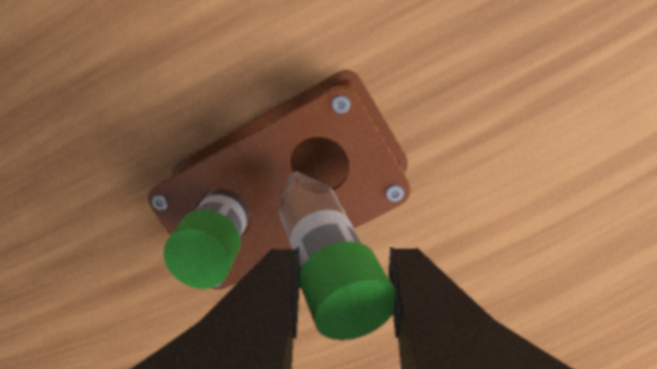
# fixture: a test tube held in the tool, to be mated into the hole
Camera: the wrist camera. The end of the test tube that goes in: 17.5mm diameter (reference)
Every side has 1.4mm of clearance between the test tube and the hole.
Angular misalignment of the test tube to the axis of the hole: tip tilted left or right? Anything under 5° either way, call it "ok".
Left

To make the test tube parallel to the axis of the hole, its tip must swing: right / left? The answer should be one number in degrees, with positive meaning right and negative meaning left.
25

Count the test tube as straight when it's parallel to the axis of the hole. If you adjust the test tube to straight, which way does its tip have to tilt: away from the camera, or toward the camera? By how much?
Away from the camera, 6 degrees

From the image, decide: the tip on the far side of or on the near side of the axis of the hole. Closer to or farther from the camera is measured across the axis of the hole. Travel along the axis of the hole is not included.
Far side

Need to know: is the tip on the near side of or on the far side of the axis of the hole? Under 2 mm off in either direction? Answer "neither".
Far side
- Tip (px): (295, 177)
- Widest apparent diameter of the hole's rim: 61 px
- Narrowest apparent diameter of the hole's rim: 56 px
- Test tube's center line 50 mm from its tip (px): (344, 285)
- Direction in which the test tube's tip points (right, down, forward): [-0.29, -0.37, 0.88]
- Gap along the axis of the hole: 10.7 mm
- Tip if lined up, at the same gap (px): (315, 177)
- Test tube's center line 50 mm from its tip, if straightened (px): (265, 252)
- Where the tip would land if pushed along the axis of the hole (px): (299, 165)
